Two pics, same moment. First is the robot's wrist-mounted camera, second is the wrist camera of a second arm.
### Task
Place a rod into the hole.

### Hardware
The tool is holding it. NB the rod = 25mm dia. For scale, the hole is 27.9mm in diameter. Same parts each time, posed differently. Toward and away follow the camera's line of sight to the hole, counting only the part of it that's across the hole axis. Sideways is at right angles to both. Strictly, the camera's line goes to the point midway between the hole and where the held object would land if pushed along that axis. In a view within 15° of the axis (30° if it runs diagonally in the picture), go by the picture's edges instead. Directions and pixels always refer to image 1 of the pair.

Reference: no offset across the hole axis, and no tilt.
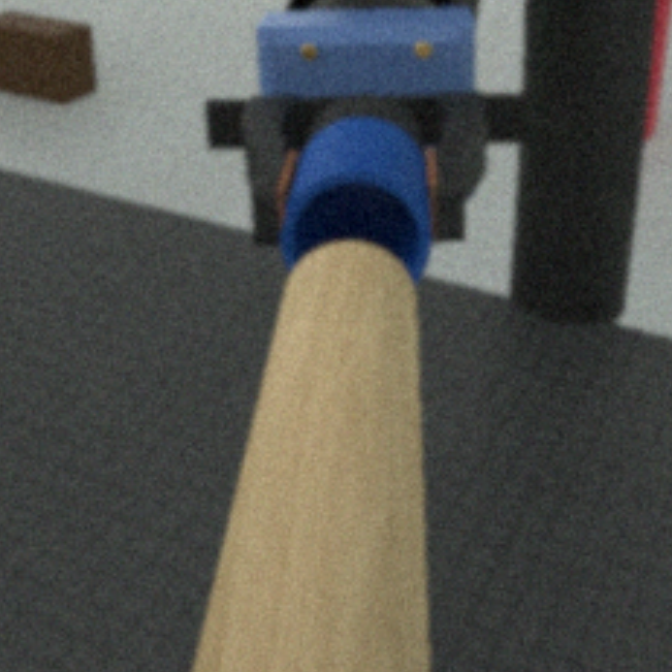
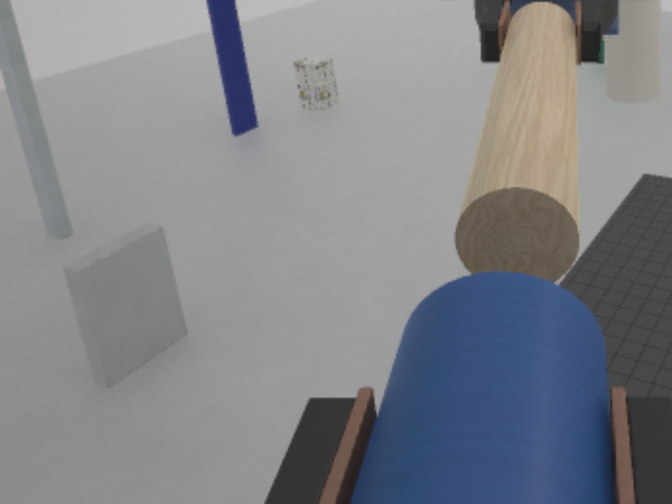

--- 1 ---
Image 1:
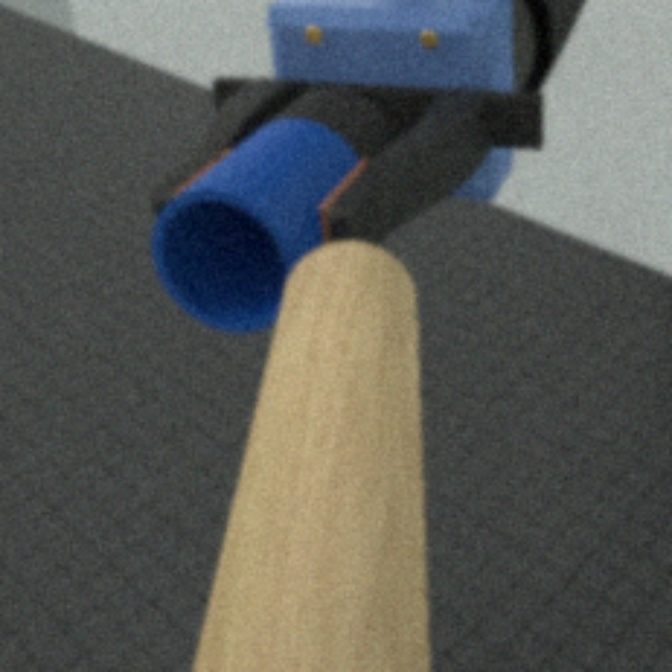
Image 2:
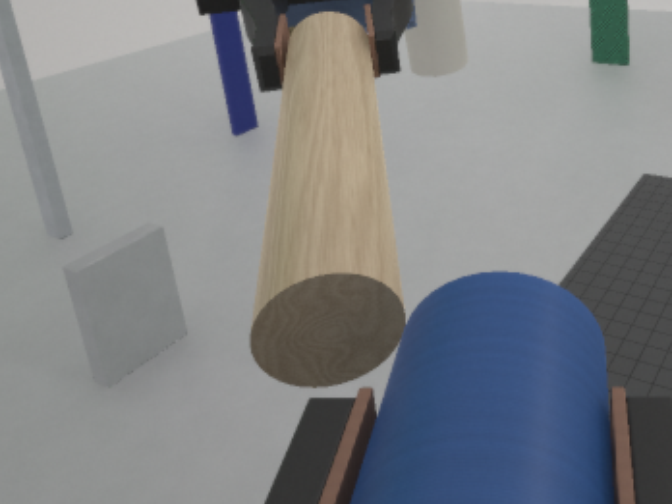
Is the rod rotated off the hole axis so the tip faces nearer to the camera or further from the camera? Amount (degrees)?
further, 14.6°
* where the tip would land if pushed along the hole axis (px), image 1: [362, 285]
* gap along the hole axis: 6.6 mm

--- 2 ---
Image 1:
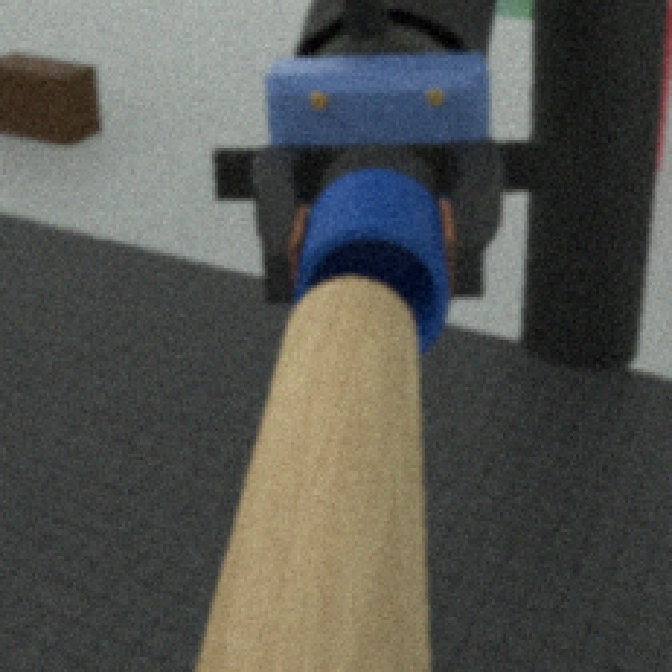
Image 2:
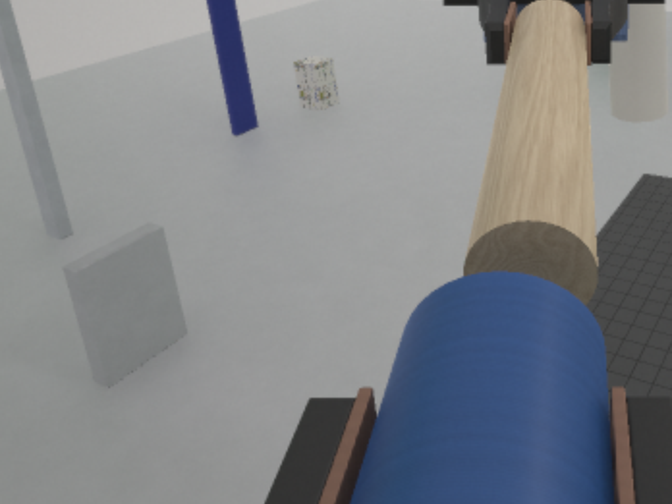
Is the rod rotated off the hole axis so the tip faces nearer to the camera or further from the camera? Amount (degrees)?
further, 2.1°
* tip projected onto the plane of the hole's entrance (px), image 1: [355, 300]
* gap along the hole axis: 18.3 mm
